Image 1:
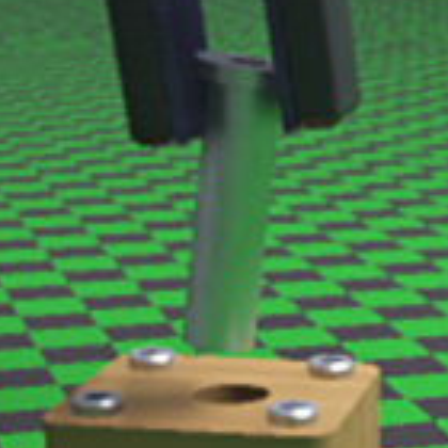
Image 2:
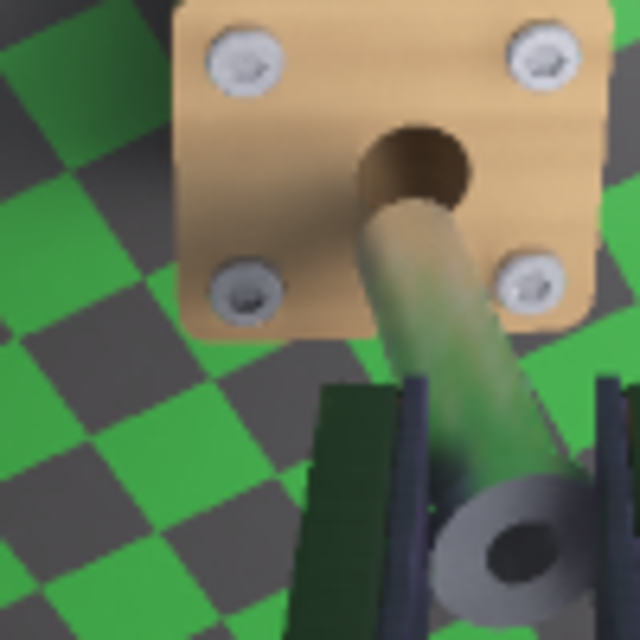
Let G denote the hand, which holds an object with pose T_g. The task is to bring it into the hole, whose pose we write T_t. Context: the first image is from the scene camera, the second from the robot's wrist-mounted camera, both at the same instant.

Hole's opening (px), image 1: (232, 394)
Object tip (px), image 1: (217, 343)
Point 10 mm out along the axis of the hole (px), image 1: (229, 311)
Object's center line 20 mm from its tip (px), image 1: (235, 172)
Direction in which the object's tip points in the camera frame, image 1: [-0.15, 0.92, 0.35]
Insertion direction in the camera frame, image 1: [-0.01, 0.94, 0.34]
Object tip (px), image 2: (408, 247)
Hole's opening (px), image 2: (414, 175)
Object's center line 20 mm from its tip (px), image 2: (472, 417)
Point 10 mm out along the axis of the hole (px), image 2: (424, 248)
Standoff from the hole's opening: 6.7 mm
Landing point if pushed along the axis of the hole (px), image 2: (402, 199)
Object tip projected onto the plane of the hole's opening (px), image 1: (220, 398)
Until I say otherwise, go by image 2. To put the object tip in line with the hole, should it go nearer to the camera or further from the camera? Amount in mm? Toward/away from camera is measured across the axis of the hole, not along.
2.0 mm nearer
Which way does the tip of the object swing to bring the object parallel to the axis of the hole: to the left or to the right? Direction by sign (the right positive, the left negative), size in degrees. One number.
8
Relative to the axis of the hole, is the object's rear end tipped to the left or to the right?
Right
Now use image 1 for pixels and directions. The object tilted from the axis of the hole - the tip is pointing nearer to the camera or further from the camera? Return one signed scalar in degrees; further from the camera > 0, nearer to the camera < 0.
2
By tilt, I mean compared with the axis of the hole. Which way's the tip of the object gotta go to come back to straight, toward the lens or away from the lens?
Toward
